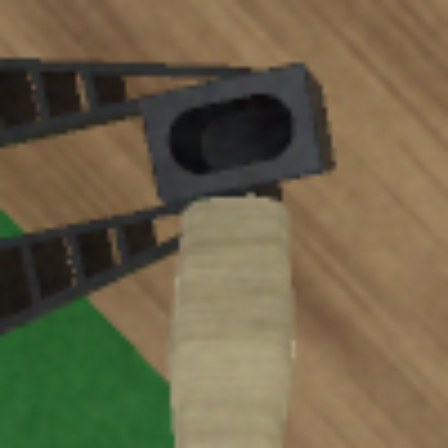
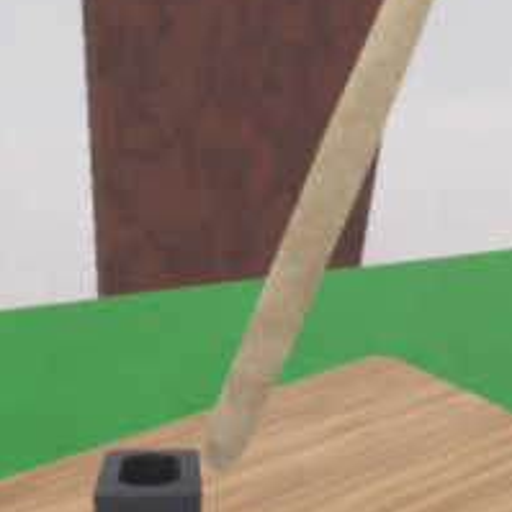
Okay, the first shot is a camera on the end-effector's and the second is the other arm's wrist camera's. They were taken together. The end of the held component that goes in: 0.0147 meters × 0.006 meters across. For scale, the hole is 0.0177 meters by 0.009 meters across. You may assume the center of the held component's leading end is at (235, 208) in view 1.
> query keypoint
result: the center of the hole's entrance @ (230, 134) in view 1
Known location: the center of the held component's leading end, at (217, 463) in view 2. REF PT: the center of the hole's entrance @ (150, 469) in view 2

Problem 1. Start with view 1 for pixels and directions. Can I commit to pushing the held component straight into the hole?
No. Swing the held component's rear end 4.9° left and 21.0° up in the image, pivoting on its leading end. Turn it 10.4° counterclockwise, as seen from its rear end. Shift the held component 10.0 mm up in the image. Then slide it straight in.
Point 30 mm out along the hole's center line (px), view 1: (202, 129)
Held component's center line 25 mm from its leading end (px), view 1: (233, 288)
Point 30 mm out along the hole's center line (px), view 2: (144, 241)
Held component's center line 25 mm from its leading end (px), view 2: (290, 288)
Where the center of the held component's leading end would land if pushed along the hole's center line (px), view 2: (217, 470)
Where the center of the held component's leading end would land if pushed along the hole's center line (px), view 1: (236, 208)
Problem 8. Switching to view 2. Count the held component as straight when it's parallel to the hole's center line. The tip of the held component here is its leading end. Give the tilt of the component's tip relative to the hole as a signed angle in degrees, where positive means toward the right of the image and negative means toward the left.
-21.6°
